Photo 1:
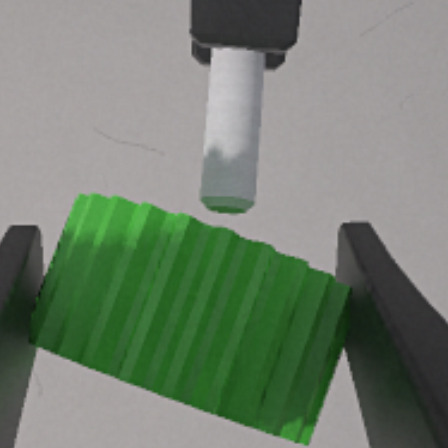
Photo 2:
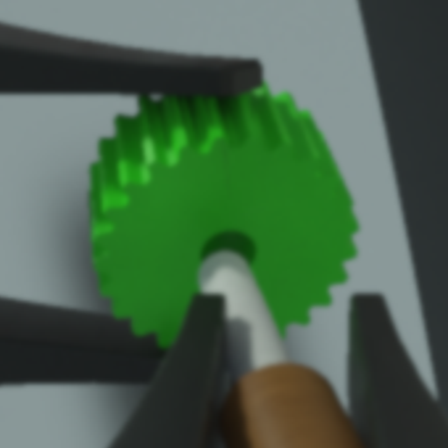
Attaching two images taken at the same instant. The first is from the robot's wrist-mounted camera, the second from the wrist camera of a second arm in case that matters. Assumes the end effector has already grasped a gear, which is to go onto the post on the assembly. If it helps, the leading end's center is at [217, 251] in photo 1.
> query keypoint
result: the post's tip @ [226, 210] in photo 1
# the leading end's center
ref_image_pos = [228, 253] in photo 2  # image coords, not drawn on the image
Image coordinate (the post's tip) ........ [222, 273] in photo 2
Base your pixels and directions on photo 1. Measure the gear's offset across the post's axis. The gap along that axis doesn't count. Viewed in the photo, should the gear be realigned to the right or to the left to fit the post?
Right
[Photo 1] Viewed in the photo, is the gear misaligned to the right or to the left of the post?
Left
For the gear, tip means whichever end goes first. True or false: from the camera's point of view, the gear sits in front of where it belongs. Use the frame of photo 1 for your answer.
False
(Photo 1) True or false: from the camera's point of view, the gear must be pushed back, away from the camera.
False
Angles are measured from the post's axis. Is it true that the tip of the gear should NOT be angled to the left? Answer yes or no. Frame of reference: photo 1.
no
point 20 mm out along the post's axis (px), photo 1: [215, 339]
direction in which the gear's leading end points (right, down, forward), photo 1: [0.35, -0.92, 0.19]
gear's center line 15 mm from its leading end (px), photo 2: [216, 206]
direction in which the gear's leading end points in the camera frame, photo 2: [0.17, 0.58, -0.80]
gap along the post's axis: 6.3 mm
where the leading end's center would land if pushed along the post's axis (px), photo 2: [234, 267]
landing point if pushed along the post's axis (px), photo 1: [220, 211]
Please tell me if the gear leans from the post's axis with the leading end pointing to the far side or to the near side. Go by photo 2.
far side
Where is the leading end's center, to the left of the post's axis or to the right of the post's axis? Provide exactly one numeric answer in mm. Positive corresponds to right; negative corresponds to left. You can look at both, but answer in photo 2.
2.1
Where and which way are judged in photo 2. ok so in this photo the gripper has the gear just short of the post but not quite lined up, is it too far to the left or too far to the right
too far to the right
